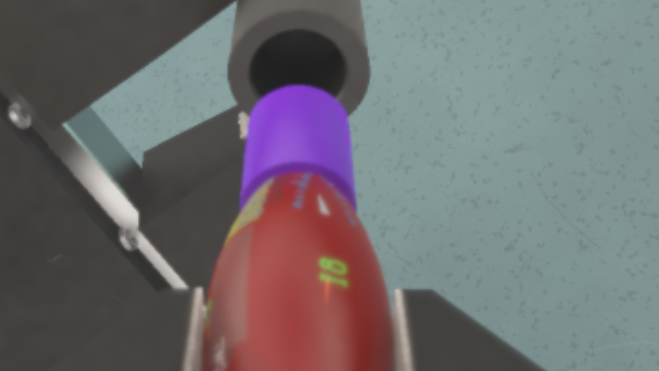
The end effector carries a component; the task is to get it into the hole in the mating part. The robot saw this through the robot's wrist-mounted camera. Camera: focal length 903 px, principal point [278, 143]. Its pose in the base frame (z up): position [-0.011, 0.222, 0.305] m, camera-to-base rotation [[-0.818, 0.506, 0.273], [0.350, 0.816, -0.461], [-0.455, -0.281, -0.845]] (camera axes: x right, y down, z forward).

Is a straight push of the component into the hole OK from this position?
Yes. It's lined up and straight, so guide it straight in.
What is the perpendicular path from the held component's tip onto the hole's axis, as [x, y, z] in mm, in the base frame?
[0.0, 0.0, 0.0]
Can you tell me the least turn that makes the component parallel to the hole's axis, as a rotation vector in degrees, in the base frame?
[0, 0, 0]
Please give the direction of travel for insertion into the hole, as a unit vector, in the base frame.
[-0.05, -0.82, -0.58]
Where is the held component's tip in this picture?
[298, 127]
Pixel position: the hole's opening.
[298, 75]
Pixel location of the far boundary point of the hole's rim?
[298, 115]
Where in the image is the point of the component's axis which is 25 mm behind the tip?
[298, 224]
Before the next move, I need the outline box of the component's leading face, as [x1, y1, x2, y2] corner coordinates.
[250, 85, 346, 167]
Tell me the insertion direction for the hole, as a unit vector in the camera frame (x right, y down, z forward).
[0.02, -0.53, 0.85]
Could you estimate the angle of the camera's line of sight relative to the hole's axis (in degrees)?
28
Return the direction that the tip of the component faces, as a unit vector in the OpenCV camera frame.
[0.02, -0.53, 0.85]
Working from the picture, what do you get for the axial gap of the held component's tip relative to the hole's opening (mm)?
17.7
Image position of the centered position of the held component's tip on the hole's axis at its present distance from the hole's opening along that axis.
[298, 127]
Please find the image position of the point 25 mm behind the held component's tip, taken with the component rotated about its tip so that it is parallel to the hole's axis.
[298, 224]
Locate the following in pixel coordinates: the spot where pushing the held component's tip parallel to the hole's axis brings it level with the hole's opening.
[298, 75]
